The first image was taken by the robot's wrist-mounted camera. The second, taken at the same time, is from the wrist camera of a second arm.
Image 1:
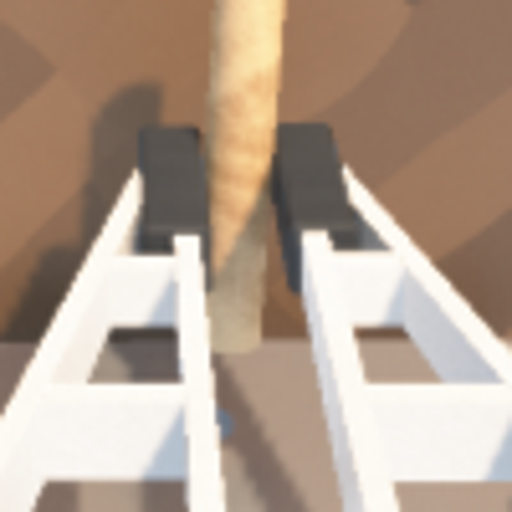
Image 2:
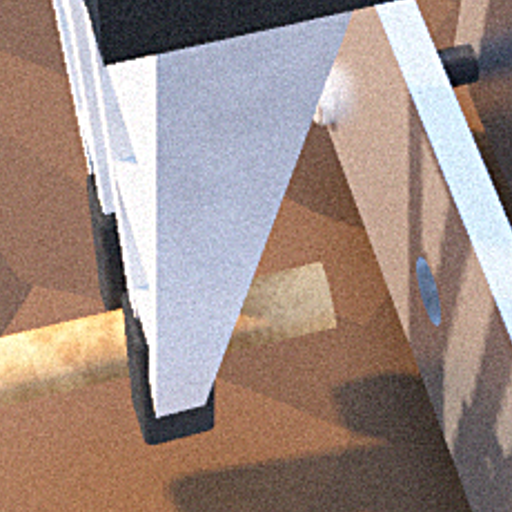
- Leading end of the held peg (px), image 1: [226, 338]
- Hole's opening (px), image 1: [199, 423]
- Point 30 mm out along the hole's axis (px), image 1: [196, 181]
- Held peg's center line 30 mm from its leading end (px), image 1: [243, 78]
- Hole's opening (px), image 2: [428, 290]
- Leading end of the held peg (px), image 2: [328, 294]
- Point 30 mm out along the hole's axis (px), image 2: [159, 361]
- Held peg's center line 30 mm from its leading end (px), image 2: [56, 359]
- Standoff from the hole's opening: 10.3 mm
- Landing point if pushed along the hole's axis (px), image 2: [418, 271]
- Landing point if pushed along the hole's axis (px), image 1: [227, 418]

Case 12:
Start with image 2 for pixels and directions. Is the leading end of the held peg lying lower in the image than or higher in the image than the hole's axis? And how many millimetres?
Higher, 2.4 mm

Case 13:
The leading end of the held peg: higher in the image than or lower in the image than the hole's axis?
Higher

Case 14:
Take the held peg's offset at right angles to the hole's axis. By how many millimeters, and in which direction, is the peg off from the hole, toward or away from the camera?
2.2 mm away from the camera

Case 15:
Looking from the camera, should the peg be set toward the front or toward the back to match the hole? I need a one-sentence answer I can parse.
It should be set toward the front.

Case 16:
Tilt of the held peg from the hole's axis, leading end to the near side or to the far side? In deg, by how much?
Near side, 6.6°

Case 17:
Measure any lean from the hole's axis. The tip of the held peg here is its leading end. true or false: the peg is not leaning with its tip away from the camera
true

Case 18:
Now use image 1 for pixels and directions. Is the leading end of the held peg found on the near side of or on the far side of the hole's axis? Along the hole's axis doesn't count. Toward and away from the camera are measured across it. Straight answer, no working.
Far side

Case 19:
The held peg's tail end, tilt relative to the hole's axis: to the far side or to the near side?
Far side

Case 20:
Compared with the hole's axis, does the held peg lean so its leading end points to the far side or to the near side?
Near side
